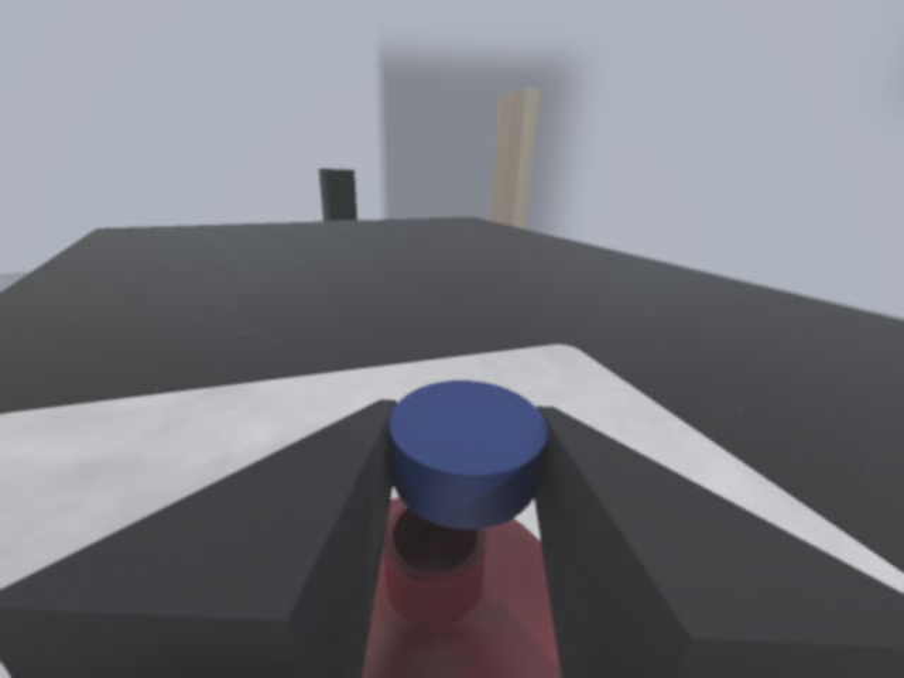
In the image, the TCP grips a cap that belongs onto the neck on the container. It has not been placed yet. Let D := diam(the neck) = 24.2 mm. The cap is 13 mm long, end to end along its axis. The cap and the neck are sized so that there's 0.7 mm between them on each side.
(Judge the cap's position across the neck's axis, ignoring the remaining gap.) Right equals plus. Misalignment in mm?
5.8 mm

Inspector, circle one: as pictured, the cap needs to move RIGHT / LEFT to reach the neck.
Left

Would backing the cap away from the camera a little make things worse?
No

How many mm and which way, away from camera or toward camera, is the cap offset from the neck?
1.3 mm toward the camera.

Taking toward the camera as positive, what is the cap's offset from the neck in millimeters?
1.3 mm
